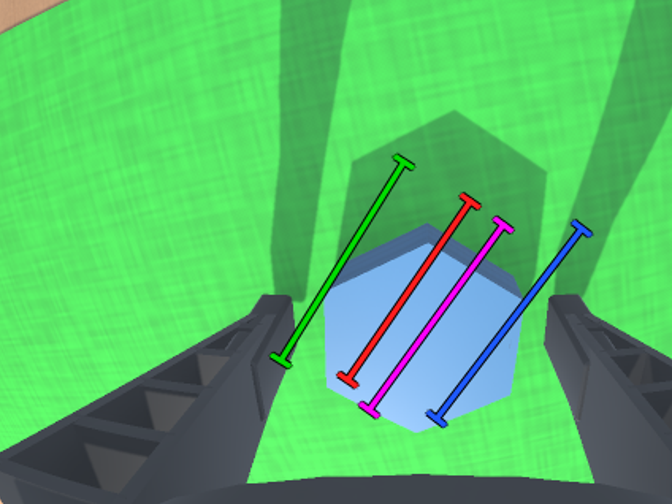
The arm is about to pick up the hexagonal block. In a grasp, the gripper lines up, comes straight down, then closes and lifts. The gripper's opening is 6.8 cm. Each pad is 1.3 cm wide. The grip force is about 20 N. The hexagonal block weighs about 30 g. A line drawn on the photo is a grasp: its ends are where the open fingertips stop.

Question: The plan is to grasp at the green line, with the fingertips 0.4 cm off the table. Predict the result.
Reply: It slips out as the fingers close.
